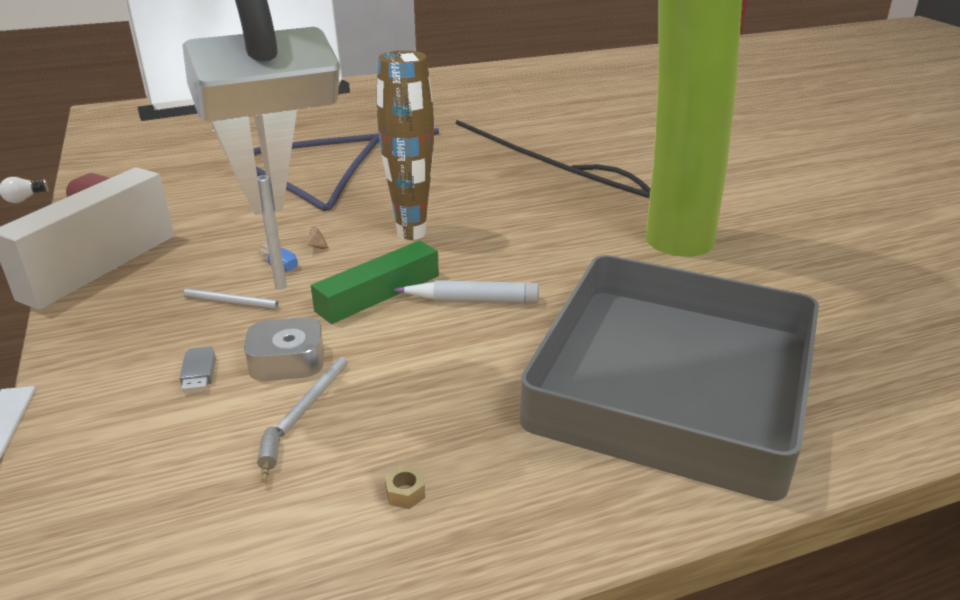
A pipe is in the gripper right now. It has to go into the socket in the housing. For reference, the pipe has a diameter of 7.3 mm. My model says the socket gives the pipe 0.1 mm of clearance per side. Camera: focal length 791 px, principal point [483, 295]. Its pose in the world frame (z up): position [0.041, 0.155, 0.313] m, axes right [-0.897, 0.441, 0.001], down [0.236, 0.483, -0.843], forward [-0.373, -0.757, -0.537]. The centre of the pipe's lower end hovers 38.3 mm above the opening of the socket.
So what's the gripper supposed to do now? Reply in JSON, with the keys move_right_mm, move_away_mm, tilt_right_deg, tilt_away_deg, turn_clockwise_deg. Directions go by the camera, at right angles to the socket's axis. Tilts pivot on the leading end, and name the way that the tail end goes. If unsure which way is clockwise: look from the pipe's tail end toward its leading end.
{"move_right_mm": -0.1, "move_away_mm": -0.1, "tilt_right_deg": 0, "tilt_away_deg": 0, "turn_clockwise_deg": 0}
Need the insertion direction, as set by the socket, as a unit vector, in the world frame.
[0.00, 0.00, -1.00]
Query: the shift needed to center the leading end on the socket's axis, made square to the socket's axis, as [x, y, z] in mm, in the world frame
[0.1, 0.1, 0.0]
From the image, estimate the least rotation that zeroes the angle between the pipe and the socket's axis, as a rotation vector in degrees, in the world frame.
[0, 0, 0]
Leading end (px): [280, 286]
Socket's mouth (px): [289, 338]
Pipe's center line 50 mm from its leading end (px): [268, 212]
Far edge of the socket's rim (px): [288, 334]
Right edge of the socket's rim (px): [295, 337]
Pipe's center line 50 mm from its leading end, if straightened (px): [269, 212]
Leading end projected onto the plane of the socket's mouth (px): [289, 337]
